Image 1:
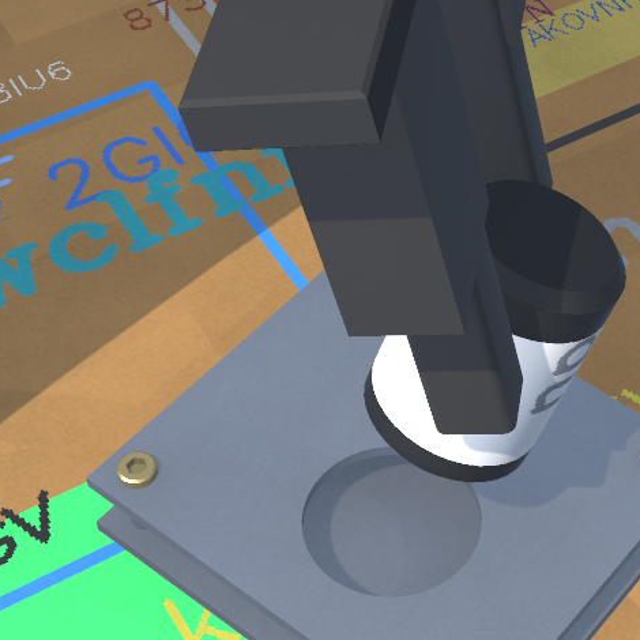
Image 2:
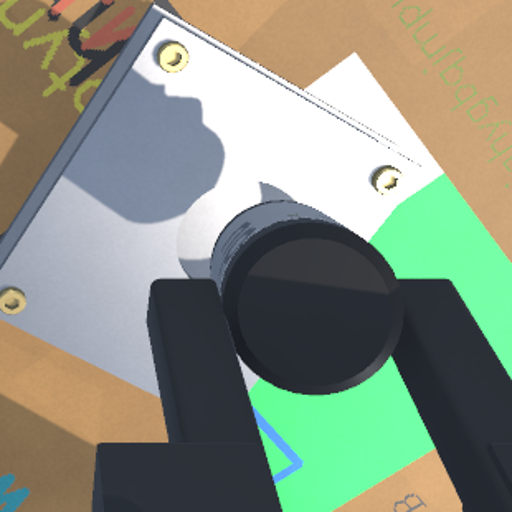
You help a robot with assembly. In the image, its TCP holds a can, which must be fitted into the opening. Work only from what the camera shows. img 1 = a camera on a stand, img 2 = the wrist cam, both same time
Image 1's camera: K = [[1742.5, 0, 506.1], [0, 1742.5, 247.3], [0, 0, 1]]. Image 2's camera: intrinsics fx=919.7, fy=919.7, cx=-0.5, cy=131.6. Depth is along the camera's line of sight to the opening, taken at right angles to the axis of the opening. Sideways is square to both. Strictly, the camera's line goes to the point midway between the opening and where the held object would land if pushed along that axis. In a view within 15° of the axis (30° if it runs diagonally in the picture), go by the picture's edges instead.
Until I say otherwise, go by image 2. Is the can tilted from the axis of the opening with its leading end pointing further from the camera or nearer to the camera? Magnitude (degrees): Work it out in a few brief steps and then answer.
If it were straight, the can would be seen about 33° from end-on
It's seen about 12° from end-on
Its rear end leans 33 - 12 = 21° nearer to the camera, so its leading end points further from the camera
=> 21° further

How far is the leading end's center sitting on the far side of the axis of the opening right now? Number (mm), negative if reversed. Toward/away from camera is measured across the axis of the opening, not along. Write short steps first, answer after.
Image 2: leading end at [280, 268], opening at [241, 240]
Image 1: leading end at [443, 422], opening at [392, 519]
Let g be the gap along the axis, d the offset away from image 2's camera, and s the offset to the right in image 2
s ≈ 3.8 mm
In image 2 it looks 7.4 mm out along the axis: 0.51 g + 0.86 d - 0.02 s = 7.4
In image 1 it looks 13.1 mm out along the axis: 0.56 g - 0.29 d - 0.77 s = 13.1
Solving: g = 25.3 mm, d = -6.3 mm
=> -6.3
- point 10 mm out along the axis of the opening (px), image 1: [391, 480]
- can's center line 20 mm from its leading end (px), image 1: [496, 323]
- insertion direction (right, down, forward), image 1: [-0.04, 0.68, 0.73]
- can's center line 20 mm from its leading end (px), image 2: [296, 289]
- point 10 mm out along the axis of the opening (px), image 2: [253, 263]
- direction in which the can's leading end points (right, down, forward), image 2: [0.17, -0.02, 0.99]
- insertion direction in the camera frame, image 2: [0.00, -0.35, 0.94]
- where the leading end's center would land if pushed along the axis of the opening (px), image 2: [244, 207]
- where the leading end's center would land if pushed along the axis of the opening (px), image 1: [440, 525]
